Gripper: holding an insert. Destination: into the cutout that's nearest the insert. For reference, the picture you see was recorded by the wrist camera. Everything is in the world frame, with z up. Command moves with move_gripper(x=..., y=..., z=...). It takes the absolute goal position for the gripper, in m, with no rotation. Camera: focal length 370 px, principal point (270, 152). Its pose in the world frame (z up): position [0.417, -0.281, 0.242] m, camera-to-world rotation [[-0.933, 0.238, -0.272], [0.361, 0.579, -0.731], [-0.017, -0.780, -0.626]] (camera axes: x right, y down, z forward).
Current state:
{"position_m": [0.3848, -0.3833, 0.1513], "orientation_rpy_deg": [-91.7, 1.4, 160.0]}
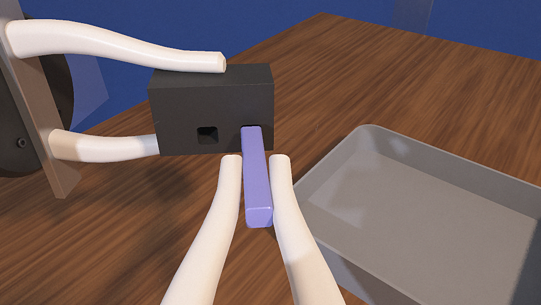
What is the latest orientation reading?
[-91.7, 1.4, 160.0]
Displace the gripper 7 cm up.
move_gripper(x=0.3848, y=-0.3833, z=0.2213)
